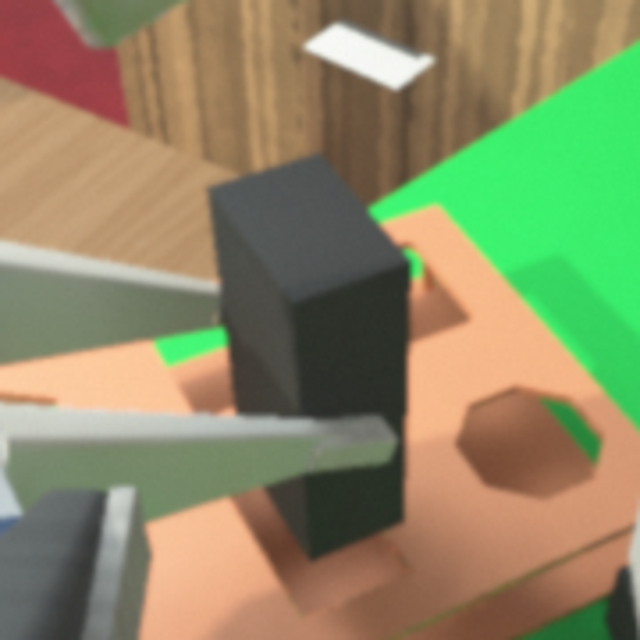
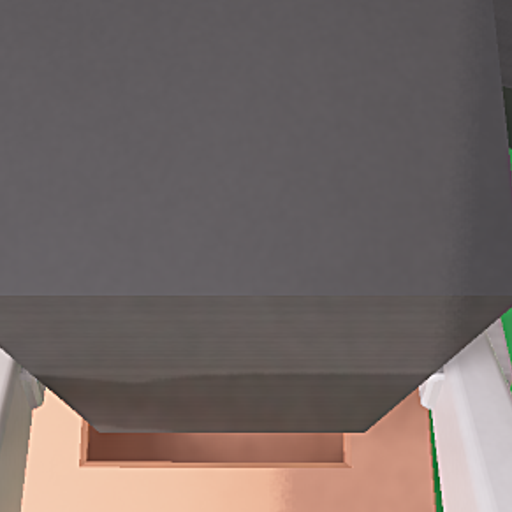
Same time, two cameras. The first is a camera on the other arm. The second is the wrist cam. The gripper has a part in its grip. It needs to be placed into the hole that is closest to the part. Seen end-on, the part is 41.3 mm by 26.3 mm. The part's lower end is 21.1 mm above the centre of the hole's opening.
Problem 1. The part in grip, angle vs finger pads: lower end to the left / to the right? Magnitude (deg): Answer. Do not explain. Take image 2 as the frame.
0°
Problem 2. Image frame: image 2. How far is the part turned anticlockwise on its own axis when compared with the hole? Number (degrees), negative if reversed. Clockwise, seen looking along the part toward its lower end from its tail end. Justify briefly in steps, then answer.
Across its lower end, its midline runs from (103, 349) to (360, 349)
Matched to the hole, that would run from (103, 349) to (360, 349)
So it's rolled about 0°
Final answer: 0
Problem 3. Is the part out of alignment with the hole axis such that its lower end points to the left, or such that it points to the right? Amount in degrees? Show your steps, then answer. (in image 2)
Lower end at (232, 349)
50 mm back along its center line: (232, 256)
If it were straight, that would be at (245, 257)
The difference has a component of 13.1 px to the left
At about 9.15 px/mm, that's 13.1 / 9.15 = 1.4 mm
Its tail end leans asin(1.4 / 50) = 2° that way, so its lower end points to the right
Final answer: 2° right
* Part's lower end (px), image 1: (320, 486)
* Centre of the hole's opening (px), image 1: (317, 529)
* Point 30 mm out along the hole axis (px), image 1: (314, 458)
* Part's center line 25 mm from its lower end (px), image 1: (316, 418)
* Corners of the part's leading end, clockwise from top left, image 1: (239, 451), (329, 416), (405, 522), (309, 563)
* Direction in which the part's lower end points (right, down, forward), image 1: [-0.01, 0.66, 0.75]
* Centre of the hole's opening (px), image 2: (216, 373)
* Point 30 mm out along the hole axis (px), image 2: (219, 339)
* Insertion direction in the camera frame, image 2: [-0.03, 0.34, 0.94]
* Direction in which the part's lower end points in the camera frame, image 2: [0.00, 0.34, 0.94]
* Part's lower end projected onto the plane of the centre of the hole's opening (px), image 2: (228, 372)
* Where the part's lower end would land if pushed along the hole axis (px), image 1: (322, 535)
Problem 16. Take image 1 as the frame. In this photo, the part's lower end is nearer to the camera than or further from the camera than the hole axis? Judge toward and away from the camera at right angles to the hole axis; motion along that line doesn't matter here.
Nearer
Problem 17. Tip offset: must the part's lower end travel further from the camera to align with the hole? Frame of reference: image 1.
Yes
